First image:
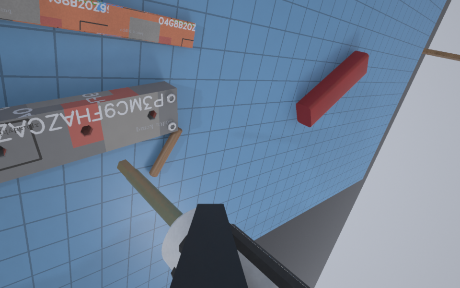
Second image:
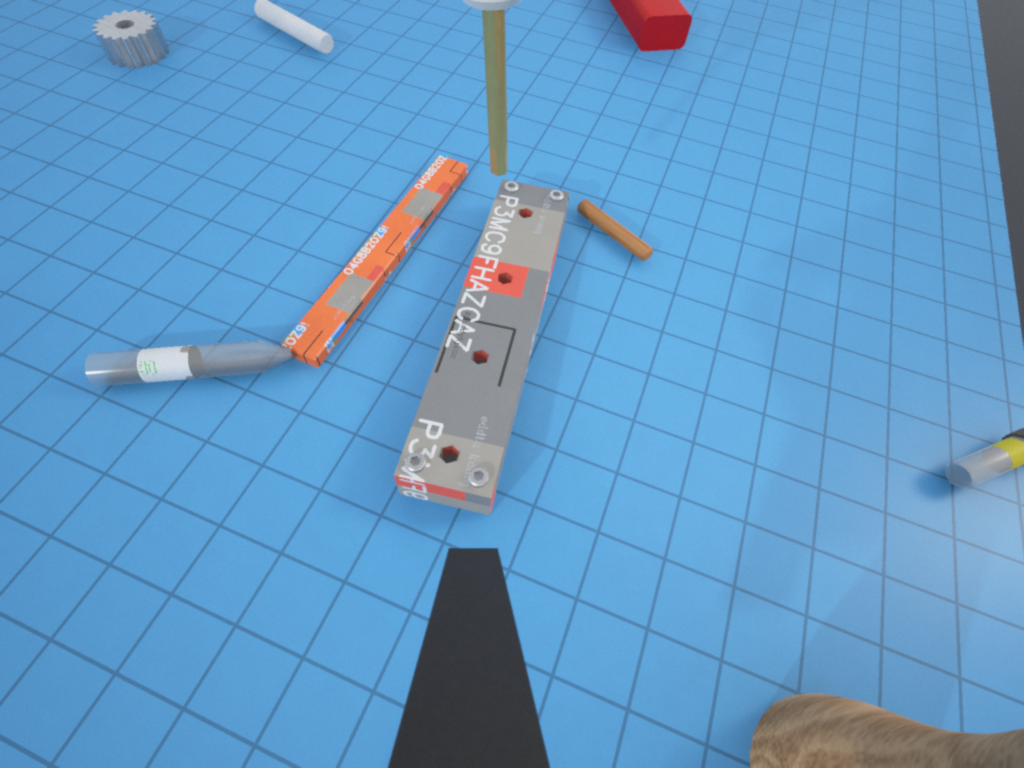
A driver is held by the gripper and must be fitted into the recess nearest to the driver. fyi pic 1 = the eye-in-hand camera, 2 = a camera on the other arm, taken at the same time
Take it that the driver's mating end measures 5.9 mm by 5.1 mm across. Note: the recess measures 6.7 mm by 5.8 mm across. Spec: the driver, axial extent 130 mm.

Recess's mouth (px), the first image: (87, 130)
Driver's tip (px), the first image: (123, 165)
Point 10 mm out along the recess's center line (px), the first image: (93, 138)
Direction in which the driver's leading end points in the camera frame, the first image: [-0.66, -0.37, 0.65]
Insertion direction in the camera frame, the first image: [-0.65, -0.43, 0.62]
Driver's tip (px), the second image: (499, 171)
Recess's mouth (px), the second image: (504, 277)
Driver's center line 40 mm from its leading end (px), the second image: (494, 41)
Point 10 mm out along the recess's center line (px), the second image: (505, 259)
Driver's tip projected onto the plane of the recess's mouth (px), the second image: (495, 274)
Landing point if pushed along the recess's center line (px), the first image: (87, 123)
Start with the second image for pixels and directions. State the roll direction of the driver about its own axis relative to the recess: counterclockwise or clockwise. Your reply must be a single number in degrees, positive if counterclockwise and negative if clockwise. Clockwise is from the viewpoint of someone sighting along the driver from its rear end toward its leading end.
2
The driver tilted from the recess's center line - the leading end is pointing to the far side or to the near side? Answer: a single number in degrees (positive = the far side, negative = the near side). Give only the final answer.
-1
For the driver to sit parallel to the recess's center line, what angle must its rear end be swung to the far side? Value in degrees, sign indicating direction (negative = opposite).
-1
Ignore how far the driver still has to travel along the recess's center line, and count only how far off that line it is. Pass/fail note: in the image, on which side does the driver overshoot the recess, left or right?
Left
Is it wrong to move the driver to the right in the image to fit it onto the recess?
No
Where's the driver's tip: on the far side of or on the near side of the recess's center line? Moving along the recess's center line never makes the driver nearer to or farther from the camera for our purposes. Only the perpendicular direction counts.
Far side
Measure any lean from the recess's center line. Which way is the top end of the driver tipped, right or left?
It's tipped left.
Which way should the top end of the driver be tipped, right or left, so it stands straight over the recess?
It should be tipped right.
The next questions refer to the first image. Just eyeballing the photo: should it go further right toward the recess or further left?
It should go further left.
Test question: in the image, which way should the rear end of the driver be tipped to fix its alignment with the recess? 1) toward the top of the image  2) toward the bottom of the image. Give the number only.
2
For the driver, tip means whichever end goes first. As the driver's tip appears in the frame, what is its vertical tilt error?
Tip tilted down
